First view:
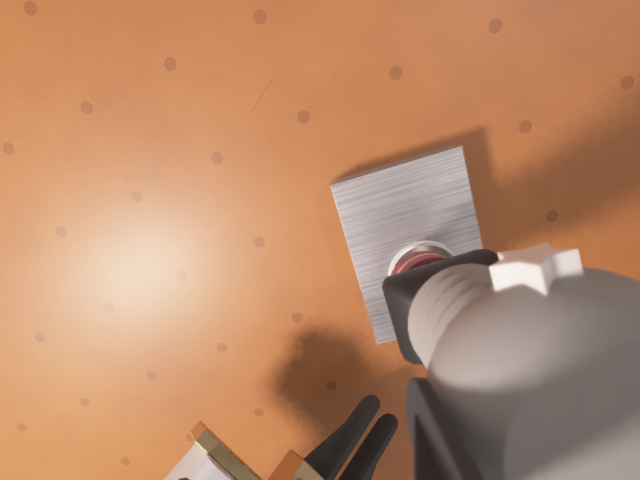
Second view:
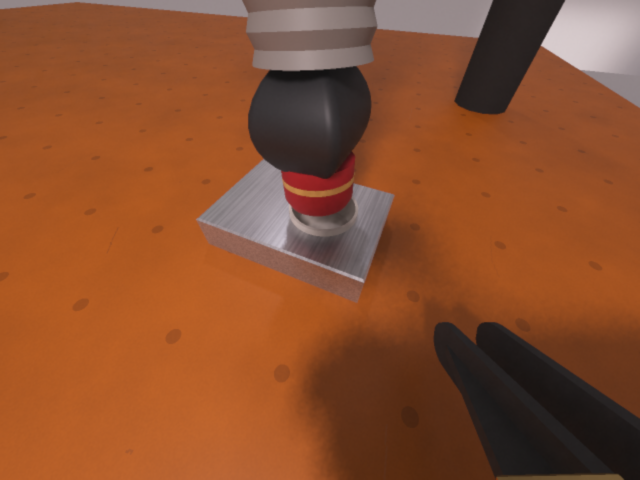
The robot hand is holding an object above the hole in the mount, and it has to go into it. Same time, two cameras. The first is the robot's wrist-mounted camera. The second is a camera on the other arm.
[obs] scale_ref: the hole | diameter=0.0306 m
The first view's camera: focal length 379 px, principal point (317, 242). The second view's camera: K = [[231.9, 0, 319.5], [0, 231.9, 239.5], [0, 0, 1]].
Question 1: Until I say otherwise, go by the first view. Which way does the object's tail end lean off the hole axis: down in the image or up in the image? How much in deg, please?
7.2 degrees up

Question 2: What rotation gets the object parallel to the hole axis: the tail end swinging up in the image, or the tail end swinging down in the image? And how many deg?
7.2 degrees down

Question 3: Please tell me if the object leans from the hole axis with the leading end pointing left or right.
left

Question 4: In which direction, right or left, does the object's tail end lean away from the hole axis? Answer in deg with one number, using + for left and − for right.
-2.8
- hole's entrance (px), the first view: (425, 277)
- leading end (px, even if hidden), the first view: (421, 283)
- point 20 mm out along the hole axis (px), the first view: (438, 295)
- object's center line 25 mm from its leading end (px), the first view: (440, 299)
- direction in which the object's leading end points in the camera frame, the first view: [-0.02, -0.14, 0.99]
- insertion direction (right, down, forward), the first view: [0.03, -0.26, 0.97]
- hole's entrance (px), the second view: (323, 205)
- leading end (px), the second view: (319, 198)
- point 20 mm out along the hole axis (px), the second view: (325, 169)
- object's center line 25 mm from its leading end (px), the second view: (316, 141)
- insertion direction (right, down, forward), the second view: [-0.03, 0.64, 0.76]
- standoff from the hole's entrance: 6.6 mm
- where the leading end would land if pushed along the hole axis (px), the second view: (318, 209)
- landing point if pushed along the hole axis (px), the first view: (417, 277)

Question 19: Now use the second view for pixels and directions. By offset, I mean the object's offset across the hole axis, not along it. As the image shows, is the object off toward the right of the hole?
No
